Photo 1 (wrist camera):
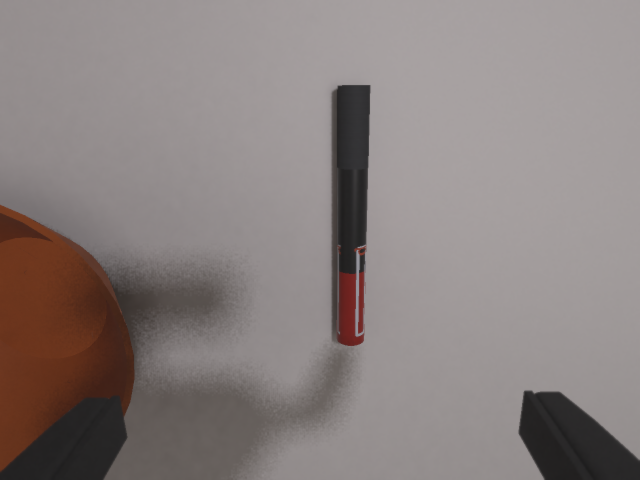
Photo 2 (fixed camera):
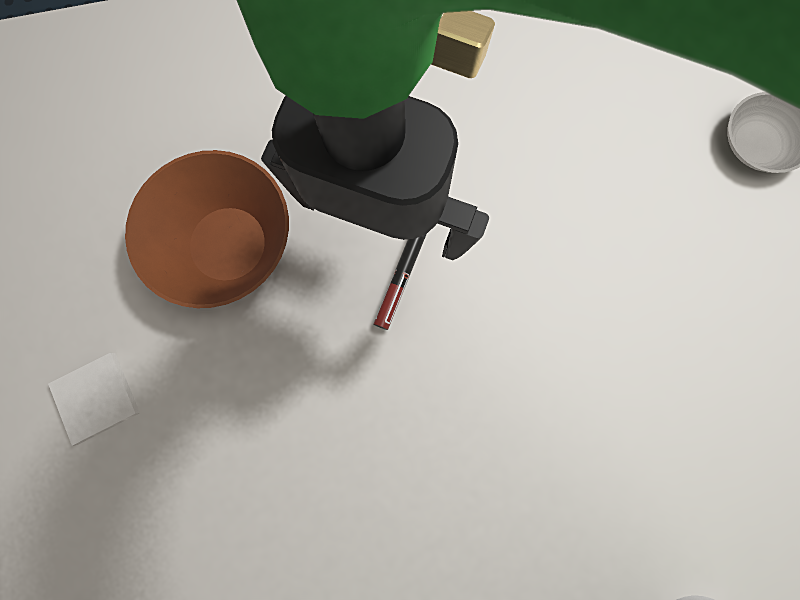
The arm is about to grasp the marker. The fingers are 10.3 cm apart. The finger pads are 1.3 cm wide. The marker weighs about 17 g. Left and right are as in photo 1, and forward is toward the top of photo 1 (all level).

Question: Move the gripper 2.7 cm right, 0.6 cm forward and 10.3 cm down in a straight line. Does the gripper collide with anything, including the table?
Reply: No.
